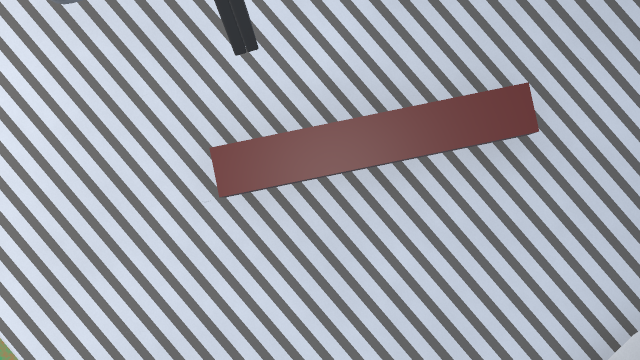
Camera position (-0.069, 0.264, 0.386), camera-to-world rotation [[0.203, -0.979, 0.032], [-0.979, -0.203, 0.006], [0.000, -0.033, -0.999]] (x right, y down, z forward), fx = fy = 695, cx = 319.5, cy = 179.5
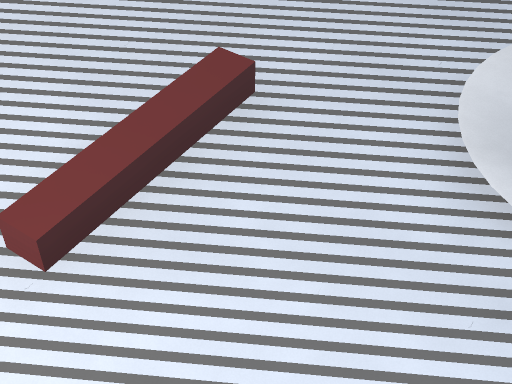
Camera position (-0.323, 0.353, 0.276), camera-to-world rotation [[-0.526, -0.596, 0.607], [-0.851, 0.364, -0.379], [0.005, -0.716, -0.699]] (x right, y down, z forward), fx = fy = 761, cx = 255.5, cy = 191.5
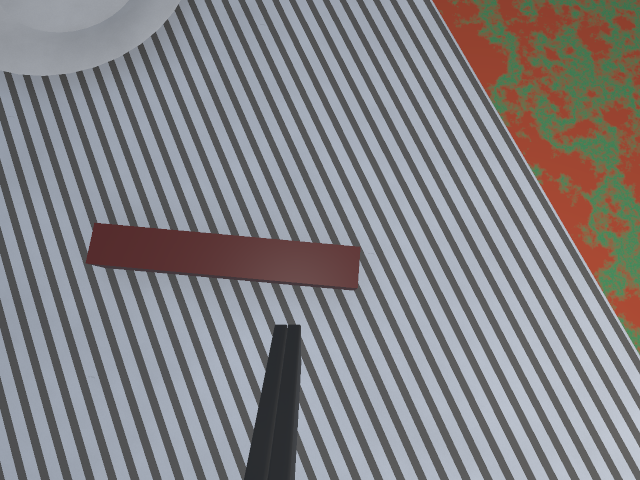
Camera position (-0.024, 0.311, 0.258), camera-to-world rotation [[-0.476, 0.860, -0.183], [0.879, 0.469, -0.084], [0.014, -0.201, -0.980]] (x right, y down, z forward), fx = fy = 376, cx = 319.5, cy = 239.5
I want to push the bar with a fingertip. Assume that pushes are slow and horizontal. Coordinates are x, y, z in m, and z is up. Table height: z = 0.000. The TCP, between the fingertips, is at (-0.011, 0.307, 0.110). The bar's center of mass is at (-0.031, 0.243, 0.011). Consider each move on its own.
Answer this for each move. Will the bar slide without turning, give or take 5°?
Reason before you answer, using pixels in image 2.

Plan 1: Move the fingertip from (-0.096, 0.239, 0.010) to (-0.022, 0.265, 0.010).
Center of mass: (142, 145)
Path: (208, 221) to (98, 153)
Looking along the push, its line passes 0.018 m left of the center of mass.
Pushing on the left turns it clockwise.
Answer: No

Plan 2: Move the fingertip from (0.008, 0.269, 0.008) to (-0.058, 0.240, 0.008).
Center of mass: (142, 145)
Path: (70, 127) to (170, 178)
Looking along the push, its line passes 0.009 m right of the center of mass.
Pushing on the right turns it counterclockwise.
Answer: No

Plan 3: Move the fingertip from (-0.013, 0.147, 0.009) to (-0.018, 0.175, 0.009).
Center of mass: (142, 145)
Path: (274, 76) to (239, 96)
The line of the push goes through the center of mass.
That leaves almost no lever to turn it.
Answer: Yes

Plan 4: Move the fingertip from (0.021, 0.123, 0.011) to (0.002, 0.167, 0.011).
Center of mass: (142, 145)
Path: (278, 36) to (233, 71)
The line of the push goes through the center of mass.
That leaves almost no lever to turn it.
Answer: Yes
